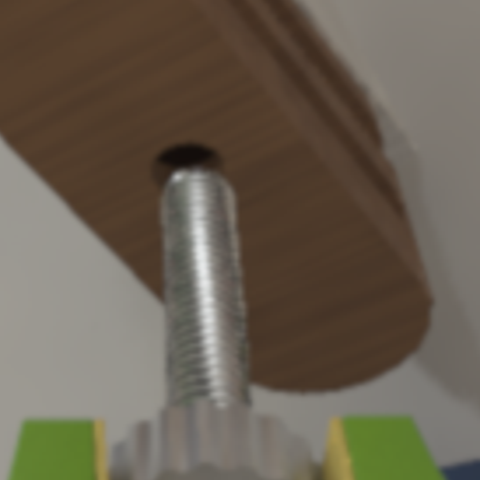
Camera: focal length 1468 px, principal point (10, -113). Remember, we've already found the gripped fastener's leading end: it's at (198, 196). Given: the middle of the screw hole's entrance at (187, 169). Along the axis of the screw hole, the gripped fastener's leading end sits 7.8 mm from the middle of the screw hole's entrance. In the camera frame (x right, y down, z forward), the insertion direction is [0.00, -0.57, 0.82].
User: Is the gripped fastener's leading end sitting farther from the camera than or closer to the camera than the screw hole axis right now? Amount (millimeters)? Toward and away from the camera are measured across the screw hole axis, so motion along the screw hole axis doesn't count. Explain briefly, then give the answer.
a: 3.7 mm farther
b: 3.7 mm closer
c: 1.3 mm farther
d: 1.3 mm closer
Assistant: Tip at (198, 196), screw hole at (187, 169)
Gap along the axis ≈ 7.8 mm
Pushed straight in, it lands at (191, 146)
Its miss has a component of 22.5 px closer to the camera
Scale that way ≈ 6.1 px/mm
Offset = 22.5 / 6.1 = 3.7 mm
So: b
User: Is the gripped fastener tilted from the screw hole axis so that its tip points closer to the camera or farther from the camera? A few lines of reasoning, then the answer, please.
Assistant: If it were straight, the gripped fastener would be seen about 47° from end-on
It's seen about 35° from end-on
Its rear end leans 47 - 35 = 12° closer to the camera, so its tip points farther from the camera
So: farther
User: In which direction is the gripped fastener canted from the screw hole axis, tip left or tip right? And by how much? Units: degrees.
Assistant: right, 3 deg
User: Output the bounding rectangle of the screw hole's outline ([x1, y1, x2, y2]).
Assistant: [149, 142, 225, 196]
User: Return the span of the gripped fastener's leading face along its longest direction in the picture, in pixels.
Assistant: 69 px
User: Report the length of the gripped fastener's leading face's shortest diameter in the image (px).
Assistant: 57 px
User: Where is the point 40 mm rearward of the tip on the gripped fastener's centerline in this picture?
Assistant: (211, 468)
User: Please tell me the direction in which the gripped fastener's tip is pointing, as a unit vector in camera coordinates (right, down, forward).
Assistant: [0.09, -0.40, 0.91]
